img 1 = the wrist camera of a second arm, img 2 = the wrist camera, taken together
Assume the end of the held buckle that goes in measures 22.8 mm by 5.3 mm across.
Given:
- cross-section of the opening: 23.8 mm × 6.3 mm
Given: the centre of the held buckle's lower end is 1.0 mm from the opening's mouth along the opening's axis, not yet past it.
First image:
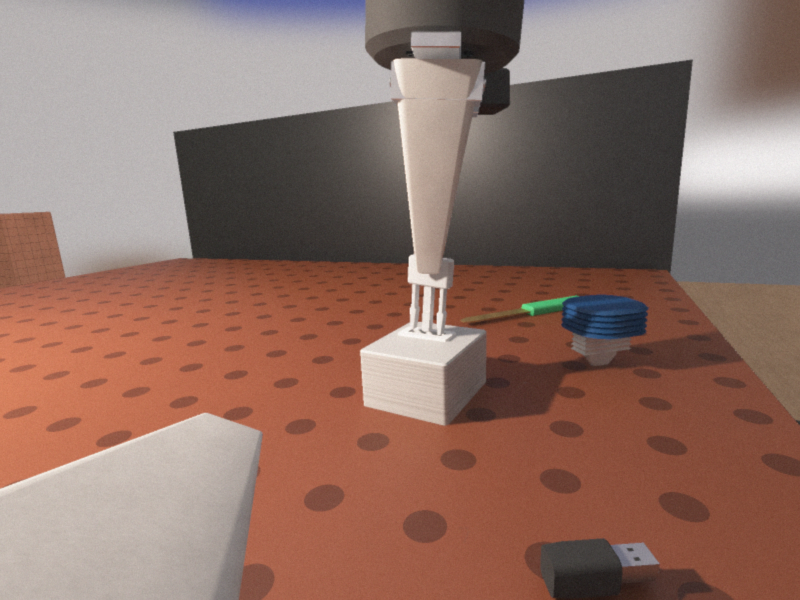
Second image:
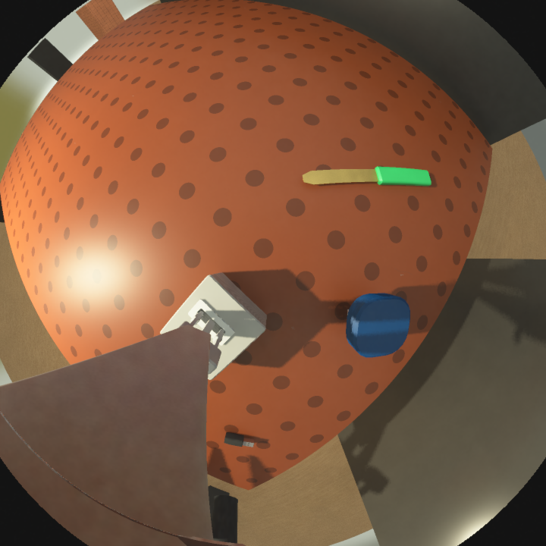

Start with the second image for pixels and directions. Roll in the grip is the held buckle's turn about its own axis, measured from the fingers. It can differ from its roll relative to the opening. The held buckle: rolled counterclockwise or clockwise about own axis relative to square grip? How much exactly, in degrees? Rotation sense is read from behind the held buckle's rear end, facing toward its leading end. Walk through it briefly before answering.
Across its leading end, its midline runs from [199, 313] to [221, 333]
Square in the fingers, that would run from [196, 317] to [224, 328]
So it's rolled about 23° clockwise
So: clockwise, 23°
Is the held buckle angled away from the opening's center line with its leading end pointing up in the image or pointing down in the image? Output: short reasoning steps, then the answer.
Leading end at [210, 323]
10 mm back along its center line: [207, 328]
If it were straight, that would be at [206, 328]
The difference has a component of 0.6 px down in the image
At about 1.5 px/mm, that's 0.6 / 1.5 = 0.4 mm
Its rear end leans asin(0.4 / 10) = 2° that way, so its leading end points up in the image
So: up
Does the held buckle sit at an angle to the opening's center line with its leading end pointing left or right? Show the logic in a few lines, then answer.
Leading end at [210, 323]
10 mm back along its center line: [207, 328]
If it were straight, that would be at [206, 328]
The difference has a component of 1.1 px right
At about 1.49 px/mm, that's 1.1 / 1.49 = 0.7 mm
Its rear end leans asin(0.7 / 10) = 4° that way, so its leading end points left
So: left
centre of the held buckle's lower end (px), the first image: [427, 330]
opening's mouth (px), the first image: [426, 332]
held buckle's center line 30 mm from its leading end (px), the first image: [429, 282]
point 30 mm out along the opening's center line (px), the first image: [425, 284]
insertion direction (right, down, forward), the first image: [0.04, 0.97, 0.23]
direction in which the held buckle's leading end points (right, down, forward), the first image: [-0.04, 0.97, 0.26]
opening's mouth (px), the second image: [210, 323]
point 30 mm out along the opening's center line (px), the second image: [195, 338]
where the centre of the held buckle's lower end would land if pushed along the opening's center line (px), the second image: [210, 323]
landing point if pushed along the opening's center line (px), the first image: [427, 332]
